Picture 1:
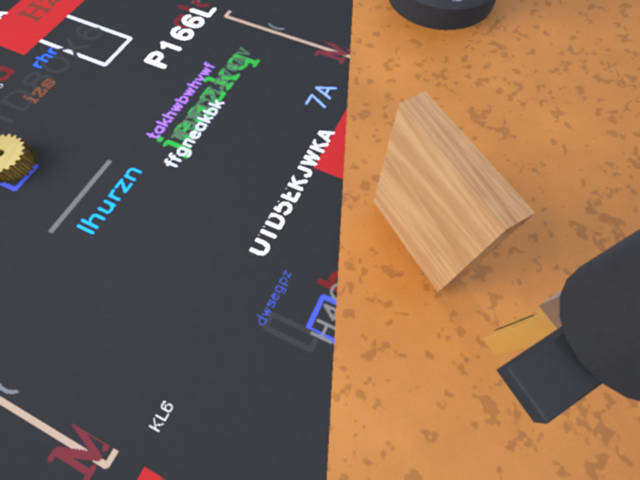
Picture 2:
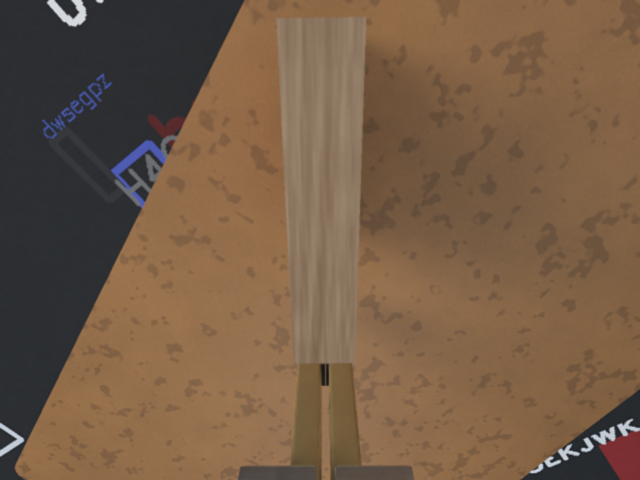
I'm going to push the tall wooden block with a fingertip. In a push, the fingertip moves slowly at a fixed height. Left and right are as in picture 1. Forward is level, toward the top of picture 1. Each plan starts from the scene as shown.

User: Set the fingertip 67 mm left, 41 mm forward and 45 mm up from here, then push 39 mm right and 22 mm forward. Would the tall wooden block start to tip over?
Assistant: Yes.

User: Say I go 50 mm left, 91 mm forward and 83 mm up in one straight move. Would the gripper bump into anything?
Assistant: Yes.

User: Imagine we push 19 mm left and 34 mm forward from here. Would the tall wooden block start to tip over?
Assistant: No.

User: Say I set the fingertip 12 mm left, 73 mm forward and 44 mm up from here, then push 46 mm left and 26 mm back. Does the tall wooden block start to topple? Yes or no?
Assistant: Yes

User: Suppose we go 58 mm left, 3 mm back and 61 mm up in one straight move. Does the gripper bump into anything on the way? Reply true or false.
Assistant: false

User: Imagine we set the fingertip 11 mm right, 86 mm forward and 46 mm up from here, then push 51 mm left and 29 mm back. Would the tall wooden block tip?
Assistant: Yes
